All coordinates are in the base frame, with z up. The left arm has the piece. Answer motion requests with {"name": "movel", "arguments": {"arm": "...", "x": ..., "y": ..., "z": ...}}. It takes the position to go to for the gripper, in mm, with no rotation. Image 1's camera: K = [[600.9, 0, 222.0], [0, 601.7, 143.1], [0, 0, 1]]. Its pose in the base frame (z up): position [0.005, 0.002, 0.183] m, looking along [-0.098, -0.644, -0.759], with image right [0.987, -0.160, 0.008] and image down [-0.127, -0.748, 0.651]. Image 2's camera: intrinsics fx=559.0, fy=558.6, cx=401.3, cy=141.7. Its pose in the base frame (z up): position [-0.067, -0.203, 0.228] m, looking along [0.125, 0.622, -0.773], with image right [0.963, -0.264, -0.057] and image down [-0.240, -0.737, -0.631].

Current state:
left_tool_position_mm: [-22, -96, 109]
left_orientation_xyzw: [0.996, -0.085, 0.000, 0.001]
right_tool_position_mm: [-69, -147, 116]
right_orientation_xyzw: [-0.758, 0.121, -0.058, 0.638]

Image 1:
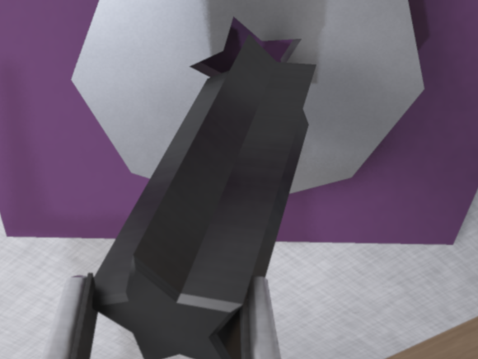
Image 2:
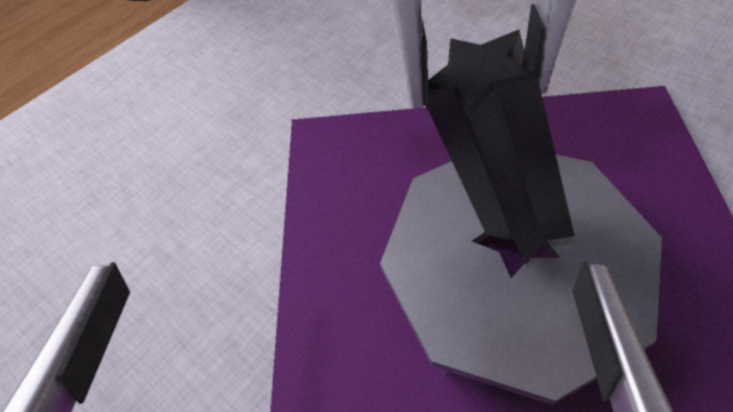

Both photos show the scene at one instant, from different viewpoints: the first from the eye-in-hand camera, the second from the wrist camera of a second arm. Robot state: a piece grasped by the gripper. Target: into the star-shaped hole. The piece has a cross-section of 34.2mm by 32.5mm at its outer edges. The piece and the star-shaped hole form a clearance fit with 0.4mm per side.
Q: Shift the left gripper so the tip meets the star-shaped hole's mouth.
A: {"name": "movel", "arguments": {"arm": "left", "x": -26, "y": -95, "z": 100}}
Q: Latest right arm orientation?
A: [-0.758, 0.121, -0.058, 0.638]
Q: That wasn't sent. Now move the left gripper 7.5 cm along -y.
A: {"name": "movel", "arguments": {"arm": "left", "x": -22, "y": -171, "z": 109}}
